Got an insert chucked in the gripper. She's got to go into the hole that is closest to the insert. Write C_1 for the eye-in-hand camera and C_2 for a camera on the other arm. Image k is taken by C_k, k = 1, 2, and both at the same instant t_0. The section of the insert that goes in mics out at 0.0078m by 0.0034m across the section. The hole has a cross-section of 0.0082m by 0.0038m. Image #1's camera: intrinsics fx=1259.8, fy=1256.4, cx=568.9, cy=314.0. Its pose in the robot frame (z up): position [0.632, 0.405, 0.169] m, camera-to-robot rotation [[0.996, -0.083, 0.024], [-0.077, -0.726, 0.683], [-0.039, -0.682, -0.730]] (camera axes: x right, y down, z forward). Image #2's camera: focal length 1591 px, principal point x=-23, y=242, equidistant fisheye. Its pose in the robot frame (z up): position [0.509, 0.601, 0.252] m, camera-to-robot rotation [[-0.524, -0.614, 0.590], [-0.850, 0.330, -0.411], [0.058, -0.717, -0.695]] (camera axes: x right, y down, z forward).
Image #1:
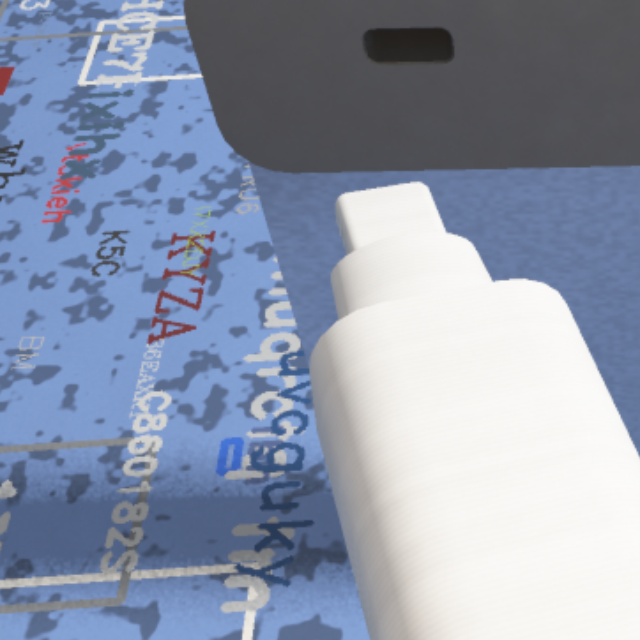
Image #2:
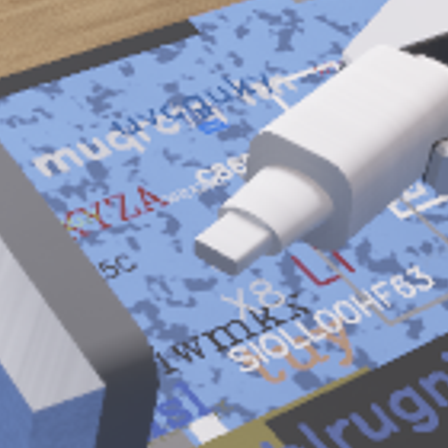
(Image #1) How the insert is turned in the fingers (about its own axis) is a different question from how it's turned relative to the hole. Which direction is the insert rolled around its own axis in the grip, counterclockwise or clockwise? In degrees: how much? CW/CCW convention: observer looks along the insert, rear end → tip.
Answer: clockwise, 6 degrees
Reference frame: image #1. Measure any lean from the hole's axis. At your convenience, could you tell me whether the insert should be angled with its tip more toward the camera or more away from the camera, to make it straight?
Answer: Toward
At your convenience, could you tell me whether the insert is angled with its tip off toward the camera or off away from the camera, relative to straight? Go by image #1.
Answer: Away
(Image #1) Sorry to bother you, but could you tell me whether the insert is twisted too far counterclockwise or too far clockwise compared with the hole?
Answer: Clockwise
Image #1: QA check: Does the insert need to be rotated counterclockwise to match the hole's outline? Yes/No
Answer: Yes
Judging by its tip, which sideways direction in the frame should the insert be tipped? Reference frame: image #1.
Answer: Right
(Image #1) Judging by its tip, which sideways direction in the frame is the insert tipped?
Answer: Left
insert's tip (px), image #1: x=381, y=202
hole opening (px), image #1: x=408, y=46
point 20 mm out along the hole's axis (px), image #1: x=384, y=186
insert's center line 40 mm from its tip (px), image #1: x=525, y=604
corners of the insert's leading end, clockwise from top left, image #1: x=332, y=194, x=427, y=179, x=428, y=211, x=335, y=226
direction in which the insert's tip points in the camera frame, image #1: [-0.32, -0.68, 0.66]
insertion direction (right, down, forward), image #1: [0.01, -0.73, 0.68]
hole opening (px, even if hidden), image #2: x=76, y=304
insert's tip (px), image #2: x=214, y=258
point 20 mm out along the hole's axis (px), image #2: x=202, y=262
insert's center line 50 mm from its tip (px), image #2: x=403, y=105
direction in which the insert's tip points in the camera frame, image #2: [-0.69, 0.48, -0.54]
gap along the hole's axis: 22.1 mm
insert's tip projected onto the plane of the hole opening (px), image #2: x=76, y=304
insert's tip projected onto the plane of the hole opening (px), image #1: x=408, y=46
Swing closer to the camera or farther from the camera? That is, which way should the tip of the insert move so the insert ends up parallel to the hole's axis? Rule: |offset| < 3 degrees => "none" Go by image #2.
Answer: farther
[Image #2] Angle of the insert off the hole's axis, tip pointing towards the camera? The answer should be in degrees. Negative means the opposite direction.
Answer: 12
